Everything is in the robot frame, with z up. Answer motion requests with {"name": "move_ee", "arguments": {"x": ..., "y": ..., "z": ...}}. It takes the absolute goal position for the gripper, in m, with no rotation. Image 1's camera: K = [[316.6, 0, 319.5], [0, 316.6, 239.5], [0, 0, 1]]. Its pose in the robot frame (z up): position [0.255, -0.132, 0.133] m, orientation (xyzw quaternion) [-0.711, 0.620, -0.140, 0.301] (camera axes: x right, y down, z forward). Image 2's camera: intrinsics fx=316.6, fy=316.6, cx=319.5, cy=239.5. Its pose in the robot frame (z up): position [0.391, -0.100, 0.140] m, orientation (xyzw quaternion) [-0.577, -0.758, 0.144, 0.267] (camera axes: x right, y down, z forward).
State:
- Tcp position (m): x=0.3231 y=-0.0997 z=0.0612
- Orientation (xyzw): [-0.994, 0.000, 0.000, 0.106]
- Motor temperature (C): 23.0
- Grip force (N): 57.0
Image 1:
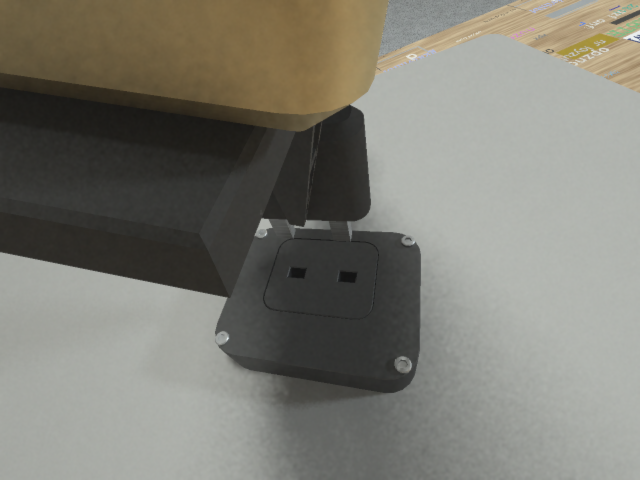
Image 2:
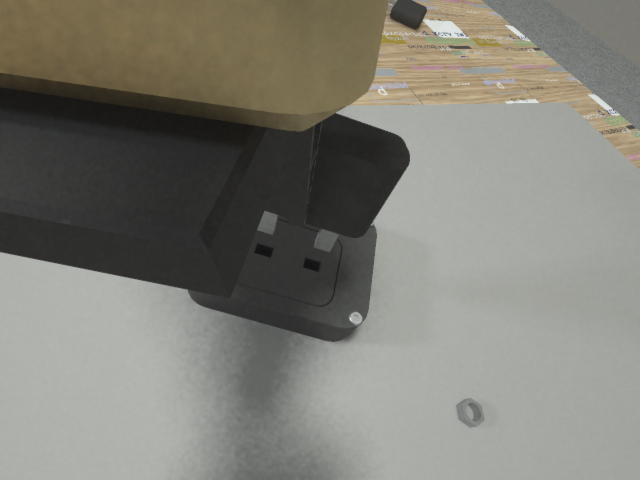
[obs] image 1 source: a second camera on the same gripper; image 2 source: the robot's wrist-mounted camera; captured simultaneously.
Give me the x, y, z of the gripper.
x=0.3231 y=-0.0997 z=0.0612
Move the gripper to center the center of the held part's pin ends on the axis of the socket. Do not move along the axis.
{"name": "move_ee", "arguments": {"x": 0.3192, "y": -0.0994, "z": 0.0612}}
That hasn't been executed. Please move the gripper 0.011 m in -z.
{"name": "move_ee", "arguments": {"x": 0.3231, "y": -0.0997, "z": 0.0502}}
